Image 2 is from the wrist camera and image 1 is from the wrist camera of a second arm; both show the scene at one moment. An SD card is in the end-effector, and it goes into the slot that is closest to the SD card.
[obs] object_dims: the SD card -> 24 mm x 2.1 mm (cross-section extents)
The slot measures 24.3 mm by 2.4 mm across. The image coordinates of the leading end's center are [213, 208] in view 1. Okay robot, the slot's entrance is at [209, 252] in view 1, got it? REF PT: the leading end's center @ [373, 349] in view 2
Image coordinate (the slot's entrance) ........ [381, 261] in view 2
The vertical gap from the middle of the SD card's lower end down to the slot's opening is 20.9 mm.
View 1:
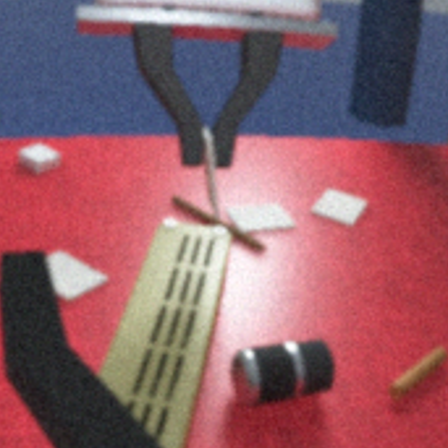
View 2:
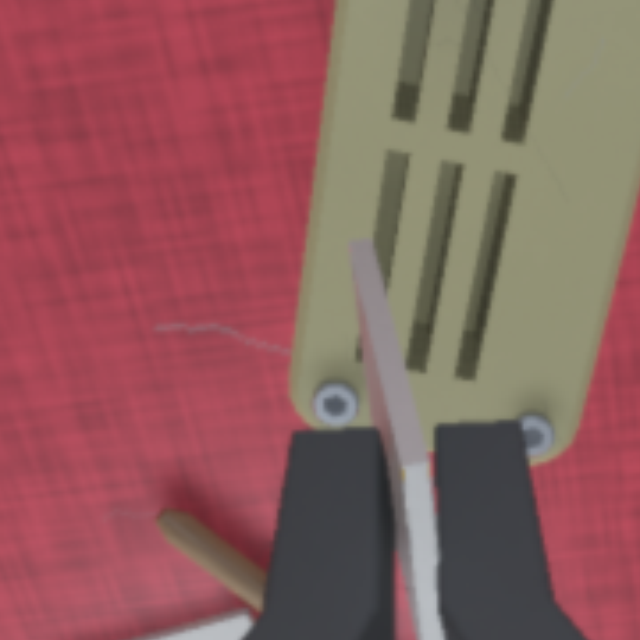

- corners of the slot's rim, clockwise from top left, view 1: [210, 237], [215, 238], [208, 268], [202, 267]
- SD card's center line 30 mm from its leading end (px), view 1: [205, 136]
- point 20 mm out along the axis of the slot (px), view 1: [213, 210]
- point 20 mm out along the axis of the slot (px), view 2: [372, 346]
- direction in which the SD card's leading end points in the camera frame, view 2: [-0.23, -0.68, 0.69]
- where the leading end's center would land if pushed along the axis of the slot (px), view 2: [382, 261]
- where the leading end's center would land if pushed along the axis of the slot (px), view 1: [208, 252]

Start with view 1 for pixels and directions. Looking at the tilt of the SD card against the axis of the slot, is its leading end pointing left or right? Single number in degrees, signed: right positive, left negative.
11

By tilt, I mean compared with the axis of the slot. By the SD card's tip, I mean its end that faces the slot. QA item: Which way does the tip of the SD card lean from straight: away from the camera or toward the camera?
The tip leans 8° toward the camera.

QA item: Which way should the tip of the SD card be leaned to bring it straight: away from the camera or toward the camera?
The tip should be leaned 8° away from the camera.

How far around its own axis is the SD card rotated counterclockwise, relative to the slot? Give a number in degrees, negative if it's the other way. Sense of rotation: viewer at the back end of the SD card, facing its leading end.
14
